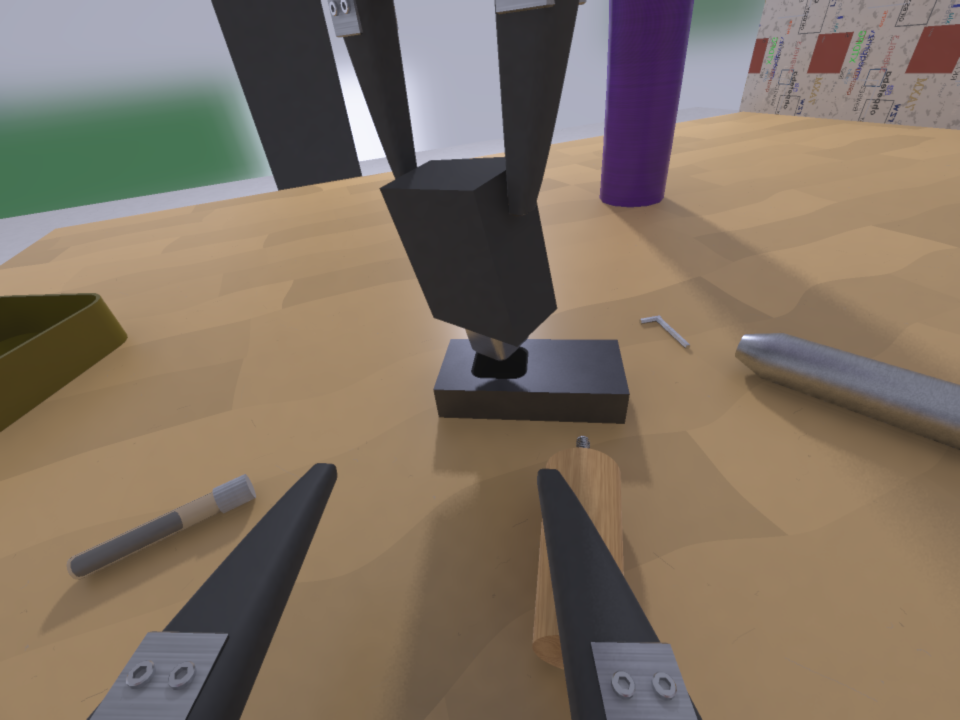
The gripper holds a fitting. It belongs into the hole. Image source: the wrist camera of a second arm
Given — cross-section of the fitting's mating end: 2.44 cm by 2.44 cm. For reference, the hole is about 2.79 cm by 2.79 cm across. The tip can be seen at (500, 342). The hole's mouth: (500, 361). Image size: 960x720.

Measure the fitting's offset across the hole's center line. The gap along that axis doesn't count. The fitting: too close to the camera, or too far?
Too close
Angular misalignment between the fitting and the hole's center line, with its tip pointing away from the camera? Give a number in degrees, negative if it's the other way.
3.0
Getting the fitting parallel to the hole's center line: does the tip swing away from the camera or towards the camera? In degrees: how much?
3.0° towards
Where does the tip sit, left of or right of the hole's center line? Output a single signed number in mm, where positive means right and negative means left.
1
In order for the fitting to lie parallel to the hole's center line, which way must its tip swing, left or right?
left
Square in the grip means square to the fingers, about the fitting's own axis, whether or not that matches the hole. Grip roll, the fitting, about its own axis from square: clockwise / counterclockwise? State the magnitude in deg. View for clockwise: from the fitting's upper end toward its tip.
0.6° counterclockwise
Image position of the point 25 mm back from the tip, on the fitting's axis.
(488, 303)
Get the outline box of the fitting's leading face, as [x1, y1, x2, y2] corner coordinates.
[470, 324, 531, 362]
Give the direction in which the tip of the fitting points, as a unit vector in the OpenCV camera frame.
[0.27, 0.75, 0.61]
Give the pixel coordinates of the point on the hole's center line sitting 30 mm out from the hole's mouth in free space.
(496, 313)
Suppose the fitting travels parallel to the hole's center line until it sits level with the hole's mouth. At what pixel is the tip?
(502, 363)
